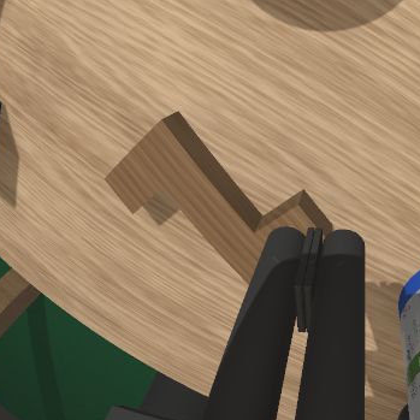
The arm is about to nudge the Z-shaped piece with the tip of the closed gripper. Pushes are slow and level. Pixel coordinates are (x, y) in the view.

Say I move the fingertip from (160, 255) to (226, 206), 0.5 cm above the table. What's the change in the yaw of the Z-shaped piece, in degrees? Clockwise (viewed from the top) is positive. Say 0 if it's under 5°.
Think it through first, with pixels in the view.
In the view, it goes mostly right.
The center of mass is at (213, 202).
The push's line passes below the center of mass.
Pushing right, below the center of mass, turns it counterclockwise.
Answer: -22
